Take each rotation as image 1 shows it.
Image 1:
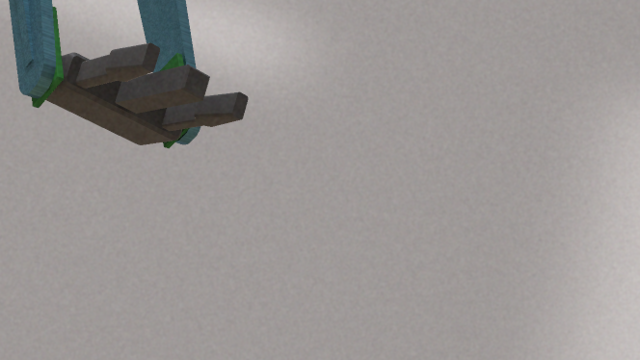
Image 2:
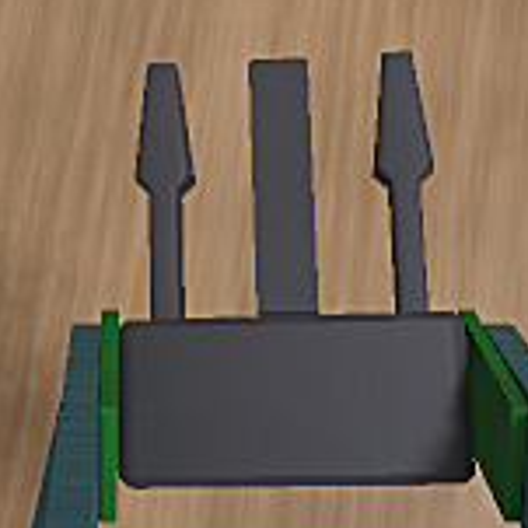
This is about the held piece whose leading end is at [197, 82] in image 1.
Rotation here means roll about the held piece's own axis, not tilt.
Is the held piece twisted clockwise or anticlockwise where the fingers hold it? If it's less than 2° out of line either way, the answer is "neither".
Clockwise

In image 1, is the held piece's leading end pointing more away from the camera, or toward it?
Toward
